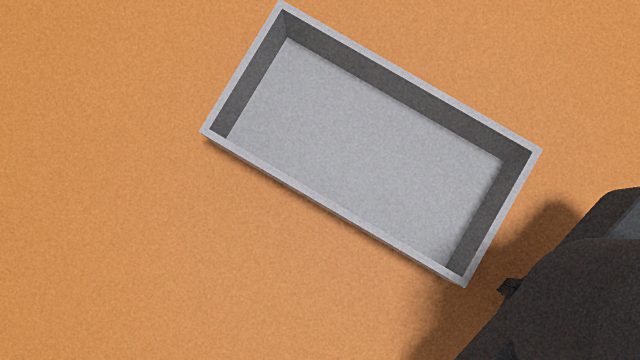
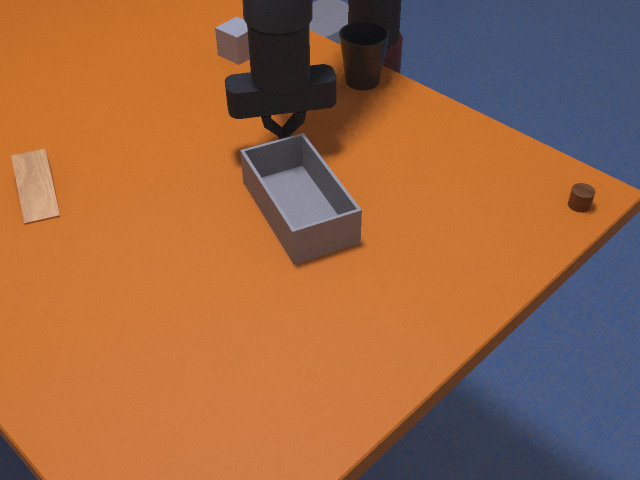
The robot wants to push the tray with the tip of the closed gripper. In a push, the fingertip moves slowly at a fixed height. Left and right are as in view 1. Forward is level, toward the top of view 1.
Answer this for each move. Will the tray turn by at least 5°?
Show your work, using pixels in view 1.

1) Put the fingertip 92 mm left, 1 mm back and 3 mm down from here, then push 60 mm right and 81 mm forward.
Center of mass: (365, 148)
Path: (356, 298) to (456, 160)
Looking along the push, its line passes 48 mm right of the center of mass.
Pushing on the right turns it counterclockwise.
Answer: Yes.
